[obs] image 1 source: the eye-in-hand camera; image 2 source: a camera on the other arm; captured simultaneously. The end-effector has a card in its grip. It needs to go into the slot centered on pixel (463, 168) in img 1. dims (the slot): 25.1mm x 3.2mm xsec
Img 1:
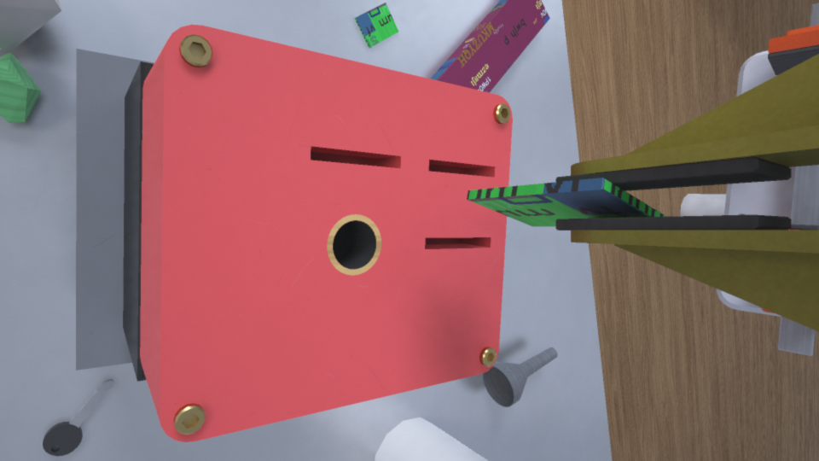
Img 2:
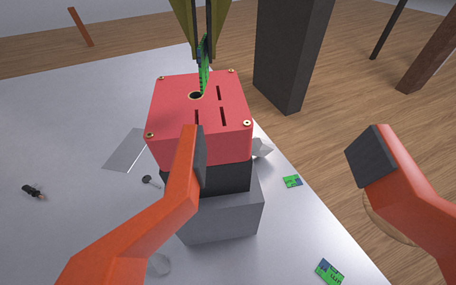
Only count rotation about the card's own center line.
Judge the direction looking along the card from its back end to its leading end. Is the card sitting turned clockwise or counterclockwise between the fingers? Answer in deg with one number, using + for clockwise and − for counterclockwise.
+14

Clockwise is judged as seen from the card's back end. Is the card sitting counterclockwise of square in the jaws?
No
